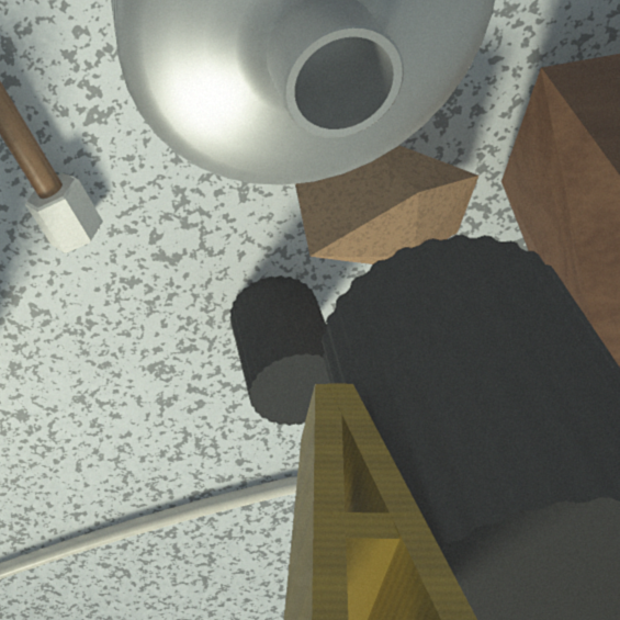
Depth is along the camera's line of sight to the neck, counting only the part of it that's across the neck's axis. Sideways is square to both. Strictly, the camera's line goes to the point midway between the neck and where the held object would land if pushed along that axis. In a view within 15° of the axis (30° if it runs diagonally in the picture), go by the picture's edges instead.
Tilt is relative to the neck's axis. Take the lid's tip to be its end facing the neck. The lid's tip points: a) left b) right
b

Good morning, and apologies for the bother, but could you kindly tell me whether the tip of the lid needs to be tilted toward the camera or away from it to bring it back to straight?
Toward

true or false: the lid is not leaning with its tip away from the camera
false

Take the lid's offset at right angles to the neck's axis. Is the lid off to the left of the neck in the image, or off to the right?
It's off to the left.

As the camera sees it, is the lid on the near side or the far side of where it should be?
the far side
